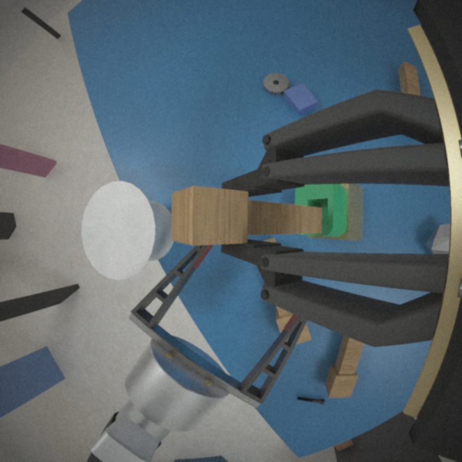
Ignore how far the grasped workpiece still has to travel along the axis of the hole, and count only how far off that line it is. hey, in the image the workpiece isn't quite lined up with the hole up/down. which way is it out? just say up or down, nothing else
down
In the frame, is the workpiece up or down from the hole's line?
It's down from the line in the frame.
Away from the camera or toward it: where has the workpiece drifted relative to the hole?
Toward it
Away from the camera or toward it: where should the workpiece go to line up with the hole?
Away from it
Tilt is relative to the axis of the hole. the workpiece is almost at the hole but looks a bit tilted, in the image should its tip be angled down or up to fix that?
its tip should be angled down.
